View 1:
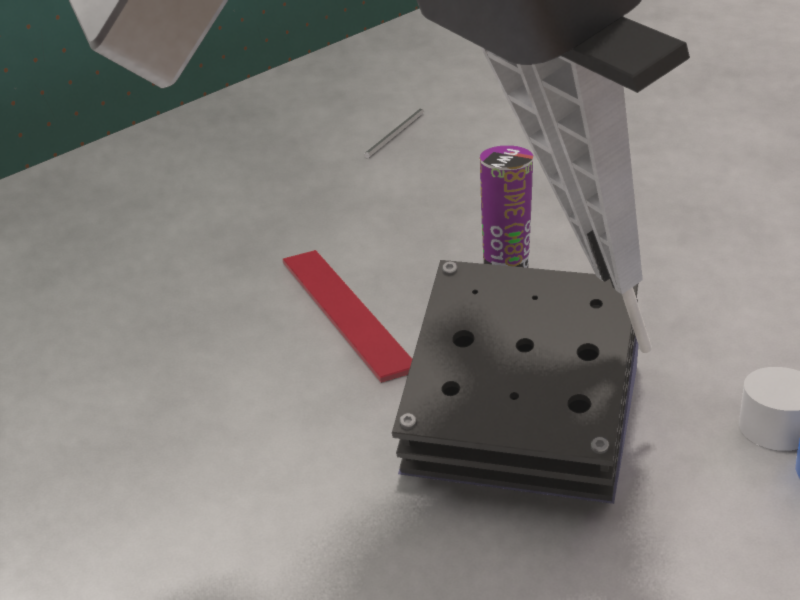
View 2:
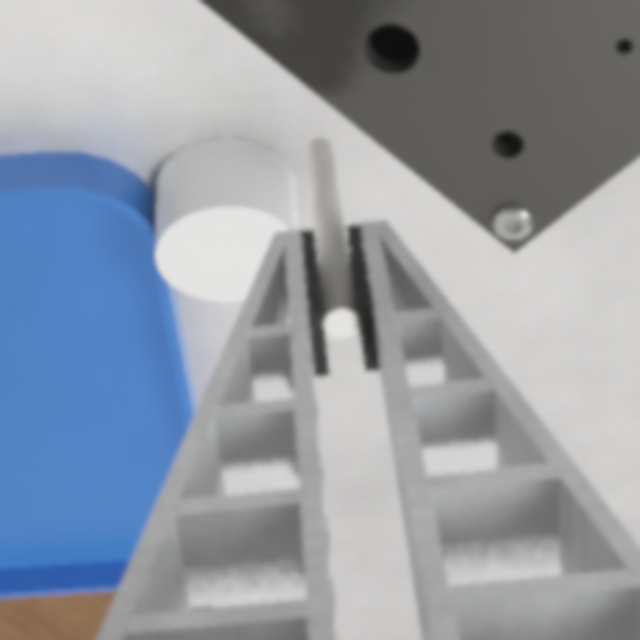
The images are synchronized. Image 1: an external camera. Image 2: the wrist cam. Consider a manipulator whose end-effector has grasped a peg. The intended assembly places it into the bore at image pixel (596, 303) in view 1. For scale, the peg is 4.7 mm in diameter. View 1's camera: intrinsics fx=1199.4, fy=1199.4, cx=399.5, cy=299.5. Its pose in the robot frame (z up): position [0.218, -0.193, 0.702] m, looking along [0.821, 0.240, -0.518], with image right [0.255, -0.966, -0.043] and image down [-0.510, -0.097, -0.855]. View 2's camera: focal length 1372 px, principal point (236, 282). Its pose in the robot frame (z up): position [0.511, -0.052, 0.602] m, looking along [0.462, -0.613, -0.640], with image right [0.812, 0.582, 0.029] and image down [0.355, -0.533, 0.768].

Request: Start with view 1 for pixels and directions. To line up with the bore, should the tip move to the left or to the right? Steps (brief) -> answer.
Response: Tip at (646, 348), bore at (596, 303)
Gap along the axis ≈ 1.7 mm
Pushed straight in, it lands at (646, 351)
Its miss has a component of 51.1 px to the right
Scale that way ≈ 2.51 px/mm
Offset = 51.1 / 2.51 = 20.4 mm
Answer: Left
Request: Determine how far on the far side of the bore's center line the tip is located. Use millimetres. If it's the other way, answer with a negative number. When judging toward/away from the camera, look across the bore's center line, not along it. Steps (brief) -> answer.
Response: View 1: tip at (646, 348), bore at (596, 303)
View 2: tip at (319, 150), bore at (508, 144)
Let g be the gap along the axis, d the offset away from view 1's camera, and s the offset to the right in view 1
s ≈ 20.3 mm
In view 1 it looks -17.8 mm out along the axis: 0.64 g + 0.76 d - 0.02 s = -17.8
In view 2 it looks -31.1 mm across the axis (right is positive): 0.86 d - 0.52 s = -31.1
Solving: g = 1.2 mm, d = -23.9 mm
Answer: -23.9
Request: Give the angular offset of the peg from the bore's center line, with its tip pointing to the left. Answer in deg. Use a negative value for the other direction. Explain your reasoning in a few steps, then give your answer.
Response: Tip at (646, 348)
30 mm back along its center line: (628, 294)
If it were straight, that would be at (648, 299)
The difference has a component of 20.4 px to the left
At about 2.69 px/mm, that's 20.4 / 2.69 = 7.6 mm
Its rear end leans asin(7.6 / 30) = 15° that way, so its tip points to the right
Answer: -15
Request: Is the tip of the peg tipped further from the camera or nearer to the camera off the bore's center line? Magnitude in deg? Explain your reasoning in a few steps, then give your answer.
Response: If it were straight, the peg would be seen about 38° from end-on
It's seen about 46° from end-on
Its rear end leans 46 - 38 = 8° further from the camera, so its tip points nearer to the camera
Answer: Nearer, 8°
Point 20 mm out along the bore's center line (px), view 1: (596, 271)
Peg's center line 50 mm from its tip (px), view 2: (338, 301)
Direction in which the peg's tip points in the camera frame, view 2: [0.00, -0.50, 0.86]
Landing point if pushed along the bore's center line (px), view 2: (321, 145)
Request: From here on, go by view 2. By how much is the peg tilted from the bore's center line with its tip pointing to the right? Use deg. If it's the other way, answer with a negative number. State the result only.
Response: -12
